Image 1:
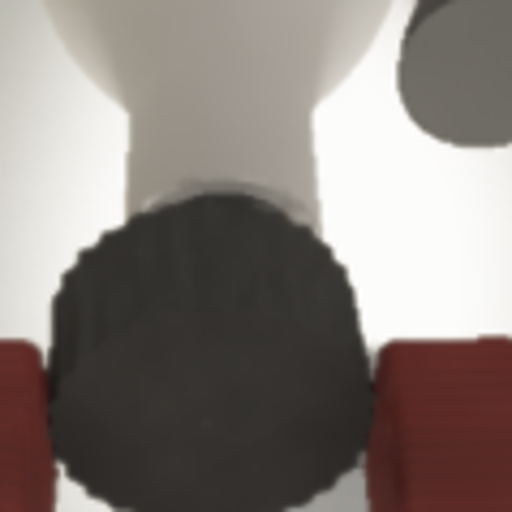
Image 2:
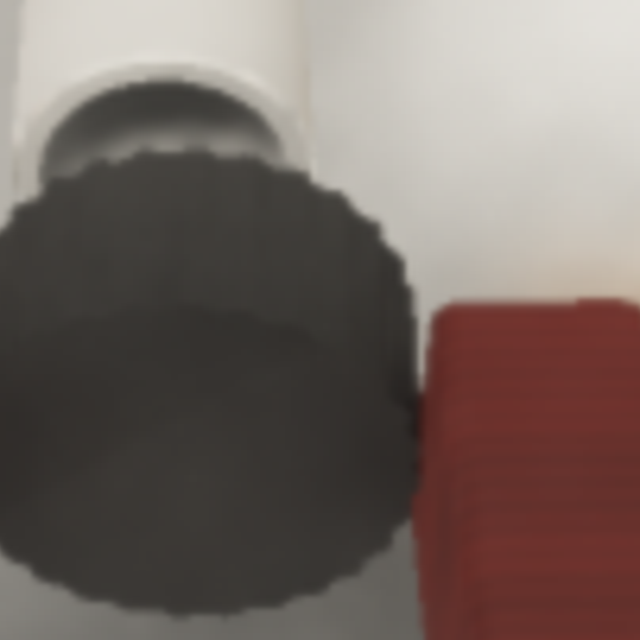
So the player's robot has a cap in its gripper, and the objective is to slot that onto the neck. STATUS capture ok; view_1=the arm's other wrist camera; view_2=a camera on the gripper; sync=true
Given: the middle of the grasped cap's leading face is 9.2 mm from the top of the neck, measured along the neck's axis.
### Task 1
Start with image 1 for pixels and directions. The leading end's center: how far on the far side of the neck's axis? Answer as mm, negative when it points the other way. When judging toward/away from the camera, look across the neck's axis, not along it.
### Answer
-1.9
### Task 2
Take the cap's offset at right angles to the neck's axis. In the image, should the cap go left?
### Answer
No
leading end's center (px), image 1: (204, 319)
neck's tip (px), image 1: (223, 258)
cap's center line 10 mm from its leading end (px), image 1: (211, 416)
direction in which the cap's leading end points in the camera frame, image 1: [-0.06, -0.72, 0.69]
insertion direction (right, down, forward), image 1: [-0.01, -0.72, 0.69]
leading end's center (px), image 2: (192, 317)
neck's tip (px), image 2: (163, 177)
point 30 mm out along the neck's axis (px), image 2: (163, 605)
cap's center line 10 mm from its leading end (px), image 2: (184, 456)
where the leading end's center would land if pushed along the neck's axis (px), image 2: (191, 202)
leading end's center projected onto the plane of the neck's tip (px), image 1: (204, 241)
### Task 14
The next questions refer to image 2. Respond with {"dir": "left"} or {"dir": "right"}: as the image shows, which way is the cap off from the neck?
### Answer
{"dir": "right"}
